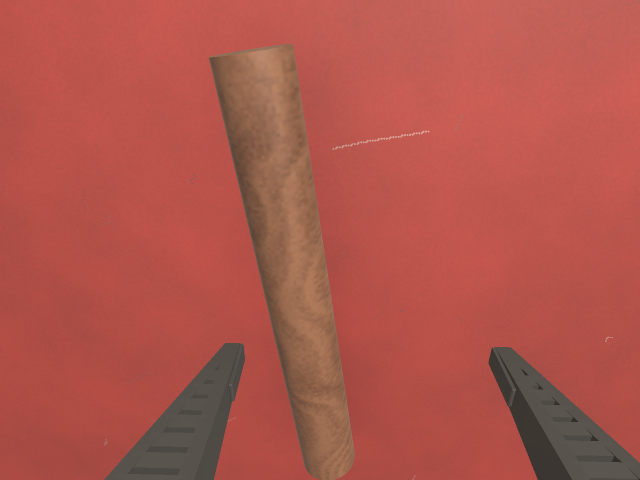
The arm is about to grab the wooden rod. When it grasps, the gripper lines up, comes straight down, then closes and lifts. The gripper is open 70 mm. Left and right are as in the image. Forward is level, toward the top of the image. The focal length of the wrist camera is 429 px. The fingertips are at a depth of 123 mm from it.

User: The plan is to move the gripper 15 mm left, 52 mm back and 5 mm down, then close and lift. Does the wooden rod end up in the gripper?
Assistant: No
